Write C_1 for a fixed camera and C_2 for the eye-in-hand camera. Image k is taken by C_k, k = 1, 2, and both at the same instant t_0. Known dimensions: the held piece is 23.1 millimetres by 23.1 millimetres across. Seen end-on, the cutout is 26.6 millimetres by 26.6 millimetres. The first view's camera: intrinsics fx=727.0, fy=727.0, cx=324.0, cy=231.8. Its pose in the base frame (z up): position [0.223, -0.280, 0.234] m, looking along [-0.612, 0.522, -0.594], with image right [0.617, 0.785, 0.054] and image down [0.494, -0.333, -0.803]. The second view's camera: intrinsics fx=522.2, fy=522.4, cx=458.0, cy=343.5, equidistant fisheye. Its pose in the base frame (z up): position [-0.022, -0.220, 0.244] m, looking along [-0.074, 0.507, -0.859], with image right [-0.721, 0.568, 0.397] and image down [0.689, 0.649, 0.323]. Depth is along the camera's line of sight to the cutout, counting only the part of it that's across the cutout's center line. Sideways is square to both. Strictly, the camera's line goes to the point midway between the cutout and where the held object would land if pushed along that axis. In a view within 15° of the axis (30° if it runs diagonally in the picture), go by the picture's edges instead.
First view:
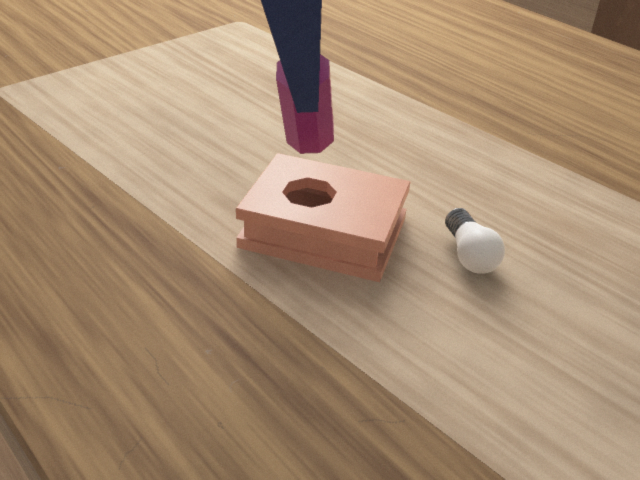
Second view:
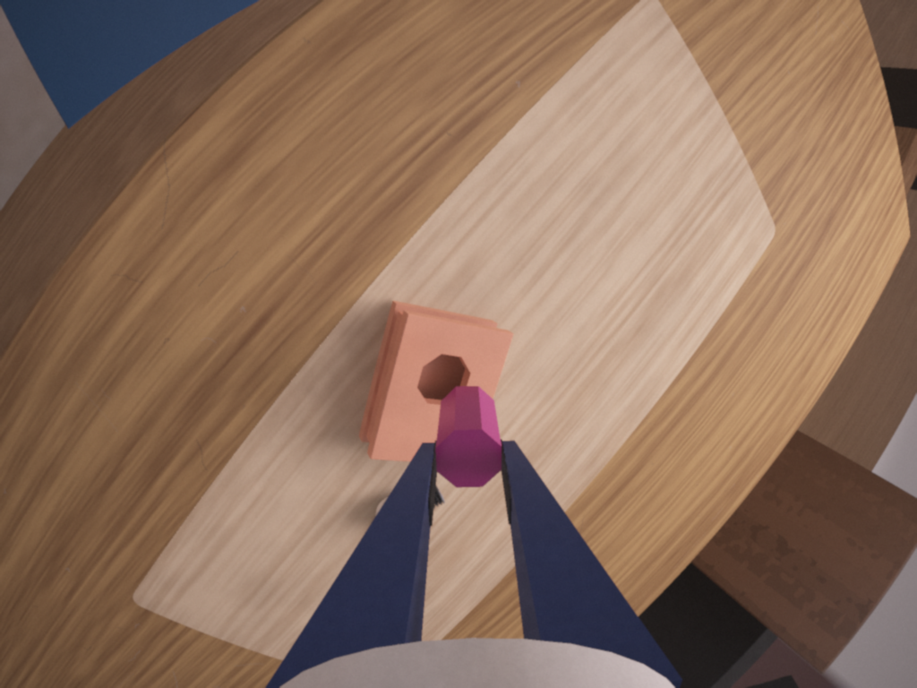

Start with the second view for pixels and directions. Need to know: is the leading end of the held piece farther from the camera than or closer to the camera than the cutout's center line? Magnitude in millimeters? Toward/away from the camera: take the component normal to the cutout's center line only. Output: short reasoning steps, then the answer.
The second view: tip at (467, 411), cutout at (444, 380)
The first view: tip at (310, 134), cutout at (309, 192)
Let g be the gap along the axis, d the offset away from the second view's camera, and s the offset to the right in the second view
s ≈ -2.2 mm
In the second view it looks 16.7 mm out along the axis: 0.54 g + 0.84 d + 0.01 s = 16.7
In the first view it looks 28.2 mm out along the axis: 0.84 g + 0.35 d + 0.43 s = 28.2
Solving: g = 36.1 mm, d = -3.3 mm
Answer: Closer, 3.3 mm
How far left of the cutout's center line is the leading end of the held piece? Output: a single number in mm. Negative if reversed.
2.2
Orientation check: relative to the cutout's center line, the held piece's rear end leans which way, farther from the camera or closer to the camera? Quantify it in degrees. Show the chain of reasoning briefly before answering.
Tip at (467, 411)
30 mm back along its center line: (468, 440)
If it were straight, that would be at (499, 444)
The difference has a component of 19.6 px closer to the camera
At about 1.97 px/mm, that's 19.6 / 1.97 = 9.9 mm
Its rear end leans asin(9.9 / 30) = 19° that way, so its tip points farther from the camera
Answer: Closer, 19°
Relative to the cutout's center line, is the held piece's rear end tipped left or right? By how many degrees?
Left, 14°
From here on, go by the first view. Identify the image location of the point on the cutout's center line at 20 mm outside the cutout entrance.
(311, 158)
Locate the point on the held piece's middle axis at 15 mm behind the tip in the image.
(308, 114)
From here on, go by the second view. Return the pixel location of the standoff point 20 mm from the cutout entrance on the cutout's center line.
(460, 396)
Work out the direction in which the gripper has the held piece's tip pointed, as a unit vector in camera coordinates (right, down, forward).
[0.01, -0.25, 0.97]
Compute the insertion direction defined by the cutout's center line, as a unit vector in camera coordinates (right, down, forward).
[-0.40, -0.32, 0.86]
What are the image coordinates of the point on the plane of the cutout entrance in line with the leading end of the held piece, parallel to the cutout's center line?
(437, 379)
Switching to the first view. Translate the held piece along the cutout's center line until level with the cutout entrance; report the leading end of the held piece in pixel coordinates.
(307, 195)
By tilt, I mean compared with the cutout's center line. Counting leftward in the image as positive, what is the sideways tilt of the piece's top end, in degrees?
6°
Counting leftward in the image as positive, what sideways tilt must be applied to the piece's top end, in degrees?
-6°
